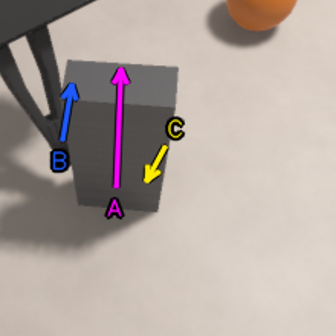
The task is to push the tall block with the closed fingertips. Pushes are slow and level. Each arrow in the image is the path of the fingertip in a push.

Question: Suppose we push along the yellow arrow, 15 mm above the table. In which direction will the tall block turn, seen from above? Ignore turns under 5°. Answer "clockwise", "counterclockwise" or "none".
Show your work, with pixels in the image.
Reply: The push goes from (164, 147) to (147, 180).
In the image, it goes mostly down.
The center of mass is at (119, 148). Projected to the push's height, it's at (119, 184).
The push's line passes right of the center of mass.
Pushing down, right of the center of mass, turns it clockwise.
Answer: clockwise
